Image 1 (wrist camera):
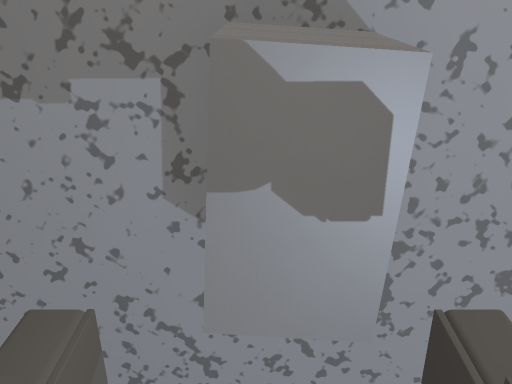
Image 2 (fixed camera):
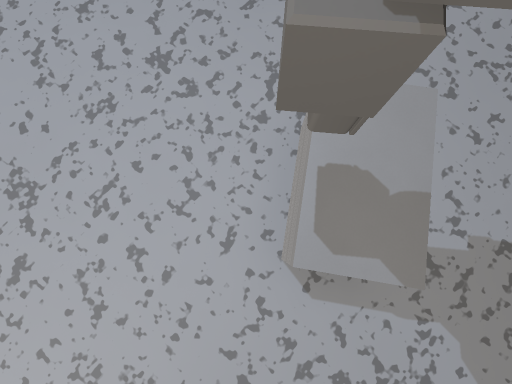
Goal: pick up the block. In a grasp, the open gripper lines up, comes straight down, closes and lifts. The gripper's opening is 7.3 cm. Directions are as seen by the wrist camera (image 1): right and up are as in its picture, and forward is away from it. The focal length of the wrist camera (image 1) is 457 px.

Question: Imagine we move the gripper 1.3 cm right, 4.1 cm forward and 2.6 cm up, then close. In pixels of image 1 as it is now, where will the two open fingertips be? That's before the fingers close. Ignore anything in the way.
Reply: (187, 218) and (420, 218)

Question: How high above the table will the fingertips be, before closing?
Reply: 8.1 cm

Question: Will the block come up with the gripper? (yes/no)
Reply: no

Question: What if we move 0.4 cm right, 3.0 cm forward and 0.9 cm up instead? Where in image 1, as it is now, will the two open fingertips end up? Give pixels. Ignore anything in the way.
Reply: (151, 280) and (403, 280)

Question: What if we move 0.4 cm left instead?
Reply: (83, 346) and (407, 346)

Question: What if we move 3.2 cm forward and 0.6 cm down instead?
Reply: (138, 332) and (386, 332)
